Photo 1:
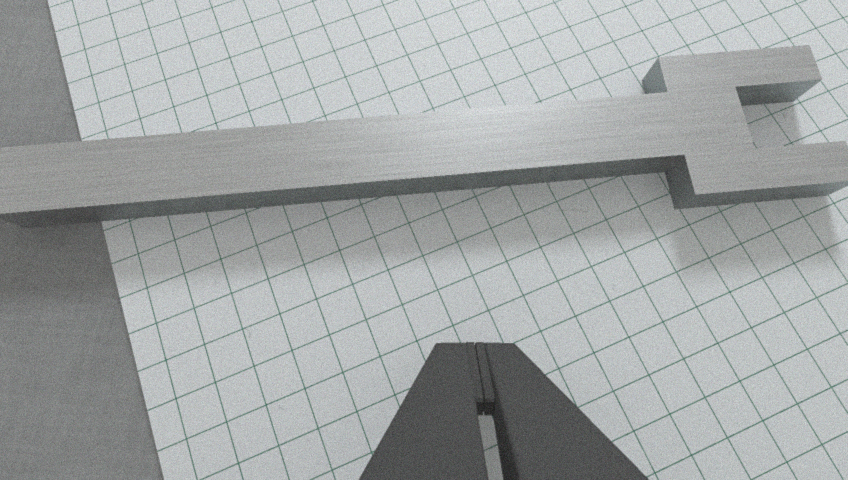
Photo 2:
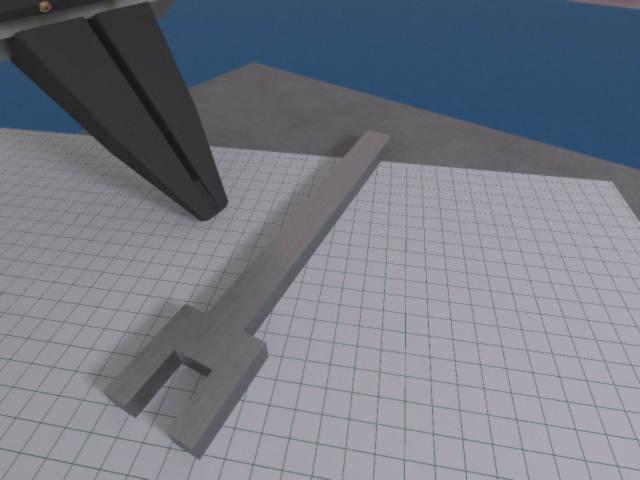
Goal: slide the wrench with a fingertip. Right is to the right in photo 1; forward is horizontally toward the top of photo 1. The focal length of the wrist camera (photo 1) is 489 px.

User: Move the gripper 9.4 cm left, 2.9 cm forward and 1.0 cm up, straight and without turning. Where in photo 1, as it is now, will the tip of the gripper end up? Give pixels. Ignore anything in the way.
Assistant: (79, 222)

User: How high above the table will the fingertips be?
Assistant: 1.5 cm

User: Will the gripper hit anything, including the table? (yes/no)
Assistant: no

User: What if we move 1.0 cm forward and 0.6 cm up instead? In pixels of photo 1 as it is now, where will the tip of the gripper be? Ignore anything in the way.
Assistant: (475, 302)
